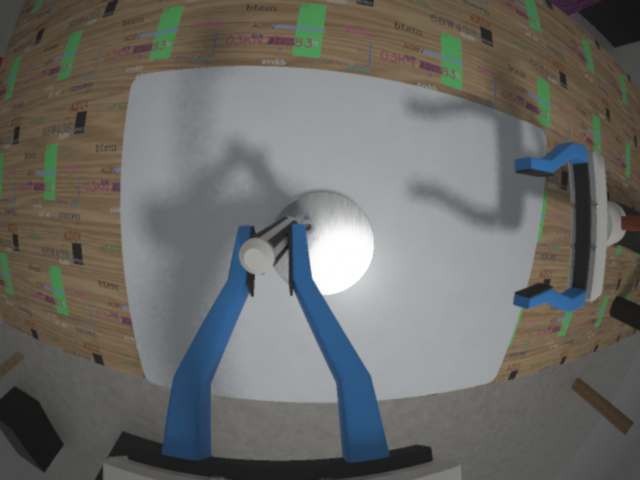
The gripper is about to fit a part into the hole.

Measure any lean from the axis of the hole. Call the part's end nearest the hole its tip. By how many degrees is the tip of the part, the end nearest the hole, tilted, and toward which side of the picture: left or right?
8° to the right
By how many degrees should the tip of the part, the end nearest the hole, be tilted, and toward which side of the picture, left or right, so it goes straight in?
8° to the left
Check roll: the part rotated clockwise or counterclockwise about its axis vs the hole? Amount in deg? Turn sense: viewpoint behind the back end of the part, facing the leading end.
Hard to tell from this view: probably between 19° clockwise and 12° counterclockwise. A closer look or another angle would help.
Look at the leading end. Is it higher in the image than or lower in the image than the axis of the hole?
higher
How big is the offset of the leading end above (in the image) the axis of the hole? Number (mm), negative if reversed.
+9.8
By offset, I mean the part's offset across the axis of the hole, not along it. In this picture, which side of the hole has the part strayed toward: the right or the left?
It has strayed toward the left.
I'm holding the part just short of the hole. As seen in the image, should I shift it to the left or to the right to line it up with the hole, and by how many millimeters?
To the right, 6.0 mm
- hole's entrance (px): (307, 227)
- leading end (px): (300, 217)
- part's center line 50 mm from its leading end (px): (290, 226)
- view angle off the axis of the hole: 9°
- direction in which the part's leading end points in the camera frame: [0.07, -0.20, 0.98]
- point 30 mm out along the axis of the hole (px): (309, 233)
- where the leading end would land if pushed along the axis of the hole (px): (300, 216)
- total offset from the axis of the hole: 11.5 mm
